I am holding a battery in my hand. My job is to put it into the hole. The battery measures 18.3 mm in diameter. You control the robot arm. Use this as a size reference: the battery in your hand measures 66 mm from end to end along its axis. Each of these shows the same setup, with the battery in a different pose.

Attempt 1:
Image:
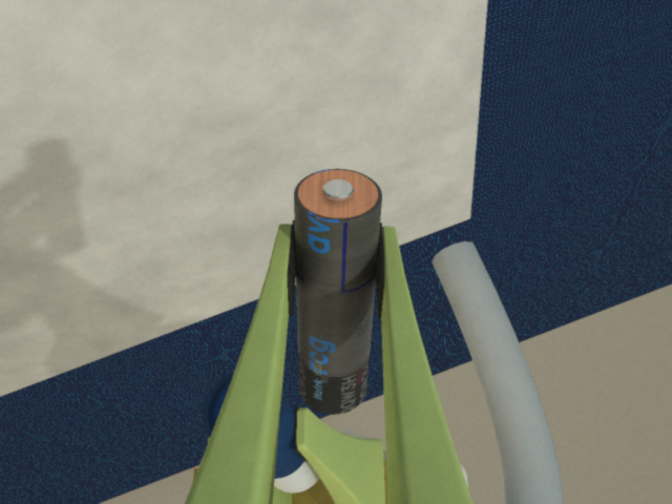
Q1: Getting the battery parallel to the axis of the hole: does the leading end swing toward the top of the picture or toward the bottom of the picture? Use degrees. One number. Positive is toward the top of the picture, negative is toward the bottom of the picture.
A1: 20

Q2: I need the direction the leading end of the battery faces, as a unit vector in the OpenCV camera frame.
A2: [-0.02, 0.75, 0.67]

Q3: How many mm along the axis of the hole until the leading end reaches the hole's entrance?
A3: 3.4 mm

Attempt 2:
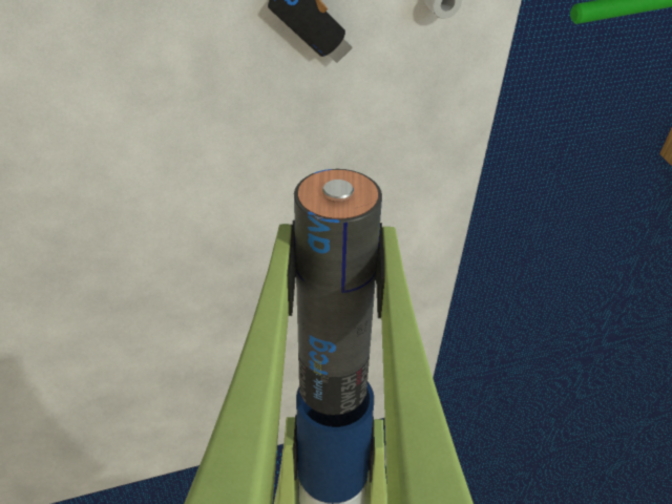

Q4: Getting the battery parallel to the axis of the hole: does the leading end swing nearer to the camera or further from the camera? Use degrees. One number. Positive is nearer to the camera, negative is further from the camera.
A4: 0

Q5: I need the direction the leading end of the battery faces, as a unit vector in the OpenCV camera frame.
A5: [-0.02, 0.75, 0.67]

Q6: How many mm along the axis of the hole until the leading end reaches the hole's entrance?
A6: 13.3 mm

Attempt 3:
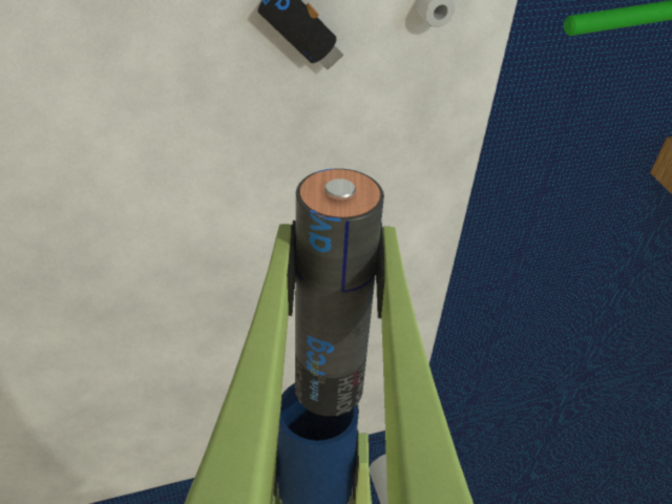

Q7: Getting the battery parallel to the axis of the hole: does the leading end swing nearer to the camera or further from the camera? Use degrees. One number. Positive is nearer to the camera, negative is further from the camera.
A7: 1

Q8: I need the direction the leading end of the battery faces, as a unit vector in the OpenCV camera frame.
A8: [-0.04, 0.75, 0.66]

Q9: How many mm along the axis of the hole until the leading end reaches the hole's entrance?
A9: 8.3 mm

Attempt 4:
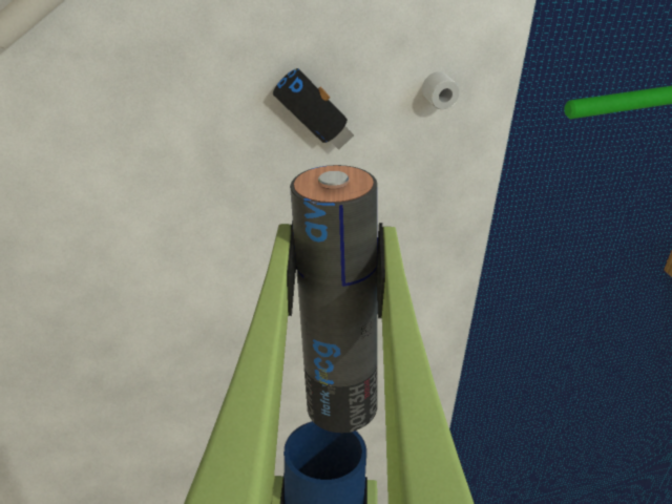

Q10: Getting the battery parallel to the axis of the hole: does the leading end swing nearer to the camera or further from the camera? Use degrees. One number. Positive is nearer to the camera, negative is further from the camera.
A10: 1

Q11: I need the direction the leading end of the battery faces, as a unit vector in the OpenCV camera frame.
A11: [0.03, 0.84, 0.54]

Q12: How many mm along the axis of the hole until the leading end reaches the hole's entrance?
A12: 16.3 mm

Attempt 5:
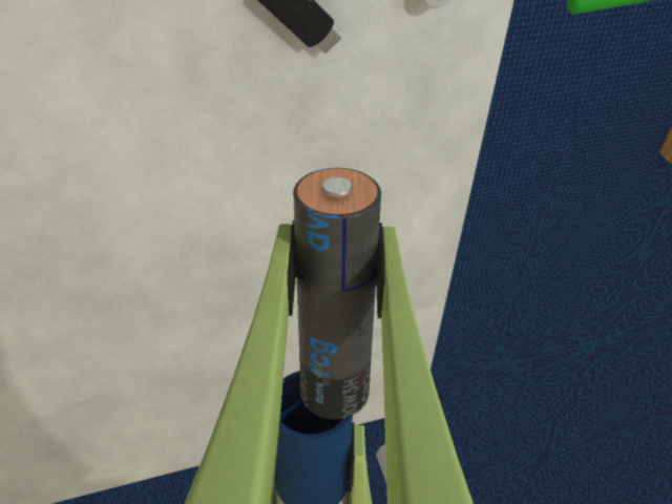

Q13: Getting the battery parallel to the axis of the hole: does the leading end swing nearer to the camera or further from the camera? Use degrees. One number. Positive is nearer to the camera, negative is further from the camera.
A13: -2

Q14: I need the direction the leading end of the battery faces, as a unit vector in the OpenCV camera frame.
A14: [-0.01, 0.77, 0.64]

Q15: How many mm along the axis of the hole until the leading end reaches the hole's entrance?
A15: 4.0 mm

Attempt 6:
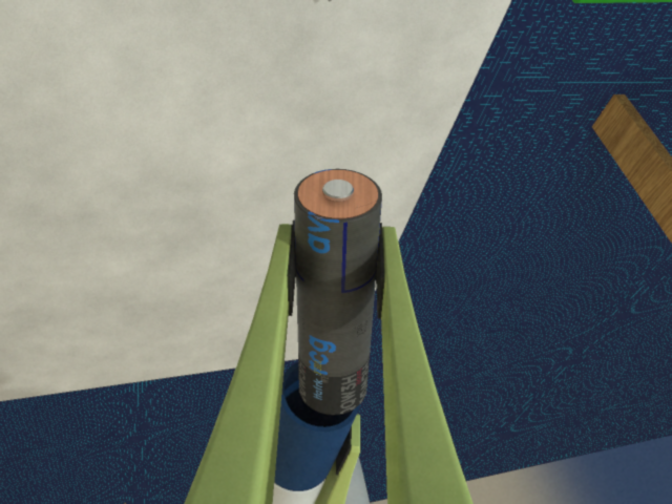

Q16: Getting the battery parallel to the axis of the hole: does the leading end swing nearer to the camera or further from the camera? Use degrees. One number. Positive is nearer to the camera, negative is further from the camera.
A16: -3

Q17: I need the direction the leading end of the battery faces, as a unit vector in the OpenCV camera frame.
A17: [-0.02, 0.75, 0.67]

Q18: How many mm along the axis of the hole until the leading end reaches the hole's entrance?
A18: 4.3 mm

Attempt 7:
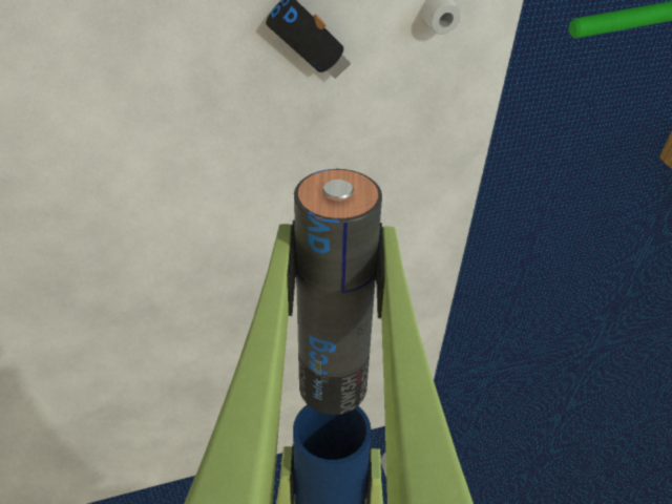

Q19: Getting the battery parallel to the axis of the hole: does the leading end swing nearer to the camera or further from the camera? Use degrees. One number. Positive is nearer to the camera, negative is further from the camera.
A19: 0

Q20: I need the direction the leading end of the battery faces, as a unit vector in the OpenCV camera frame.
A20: [-0.02, 0.75, 0.67]

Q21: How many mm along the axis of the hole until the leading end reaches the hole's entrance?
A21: 19.9 mm
